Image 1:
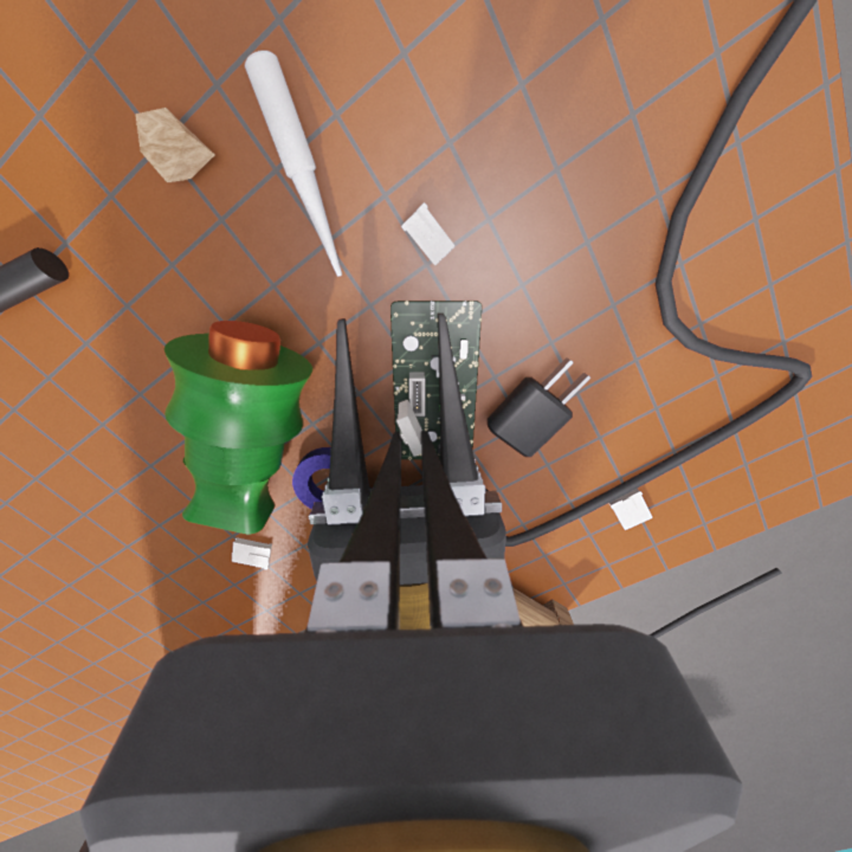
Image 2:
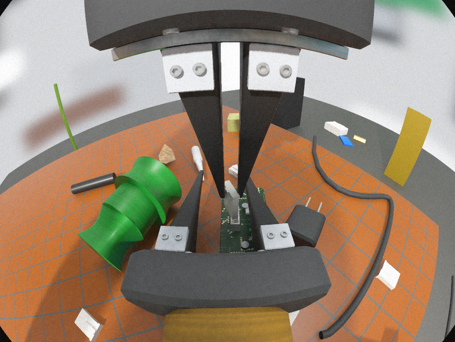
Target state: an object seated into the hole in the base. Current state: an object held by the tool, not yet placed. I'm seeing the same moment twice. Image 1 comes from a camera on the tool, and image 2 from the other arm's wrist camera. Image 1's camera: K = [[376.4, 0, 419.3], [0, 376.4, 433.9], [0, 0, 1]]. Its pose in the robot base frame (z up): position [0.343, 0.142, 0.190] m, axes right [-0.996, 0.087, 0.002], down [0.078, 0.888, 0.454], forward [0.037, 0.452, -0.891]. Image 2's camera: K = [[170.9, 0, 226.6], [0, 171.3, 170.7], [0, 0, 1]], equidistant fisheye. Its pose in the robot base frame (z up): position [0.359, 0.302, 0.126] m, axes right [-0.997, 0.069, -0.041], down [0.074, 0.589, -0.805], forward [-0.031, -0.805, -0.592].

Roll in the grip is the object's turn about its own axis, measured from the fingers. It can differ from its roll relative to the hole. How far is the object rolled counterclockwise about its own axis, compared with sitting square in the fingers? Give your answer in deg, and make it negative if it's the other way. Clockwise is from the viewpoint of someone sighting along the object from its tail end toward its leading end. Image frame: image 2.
22
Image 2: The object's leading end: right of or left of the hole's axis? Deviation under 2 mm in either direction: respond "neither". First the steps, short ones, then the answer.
Leading end at (230, 211), hole at (234, 214)
Gap along the axis ≈ 10.8 mm
Pushed straight in, it lands at (231, 219)
Its miss has a component of 3.9 px left
Scale that way ≈ 1.2 px/mm
Offset = 3.9 / 1.2 = 3.2 mm
=> Left
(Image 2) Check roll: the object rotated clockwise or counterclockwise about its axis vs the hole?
Counterclockwise
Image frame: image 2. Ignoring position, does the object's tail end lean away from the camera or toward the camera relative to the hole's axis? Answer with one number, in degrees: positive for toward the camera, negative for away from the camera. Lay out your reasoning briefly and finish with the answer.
Leading end at (230, 211)
20 mm back along its center line: (230, 192)
If it were straight, that would be at (230, 192)
The difference has a component of 0.7 px away from the camera
At about 0.98 px/mm, that's 0.7 / 0.98 = 0.7 mm
Its tail end leans asin(0.7 / 20) = 2° that way, so its leading end points toward the camera
=> -2
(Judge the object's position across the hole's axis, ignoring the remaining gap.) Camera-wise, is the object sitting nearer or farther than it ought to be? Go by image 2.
nearer
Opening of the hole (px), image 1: (417, 397)
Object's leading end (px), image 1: (410, 416)
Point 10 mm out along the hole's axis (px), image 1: (417, 405)
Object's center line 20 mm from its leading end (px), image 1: (410, 433)
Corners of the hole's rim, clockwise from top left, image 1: (412, 381), (421, 381), (422, 413), (412, 413)
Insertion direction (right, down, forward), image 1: [0.00, -0.45, 0.89]
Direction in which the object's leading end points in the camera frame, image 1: [-0.03, -0.42, 0.91]
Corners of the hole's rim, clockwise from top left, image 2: (231, 207), (237, 206), (238, 222), (232, 222)
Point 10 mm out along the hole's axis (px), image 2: (234, 206)
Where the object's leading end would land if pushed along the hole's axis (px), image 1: (411, 407)
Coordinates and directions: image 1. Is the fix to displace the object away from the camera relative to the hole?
No
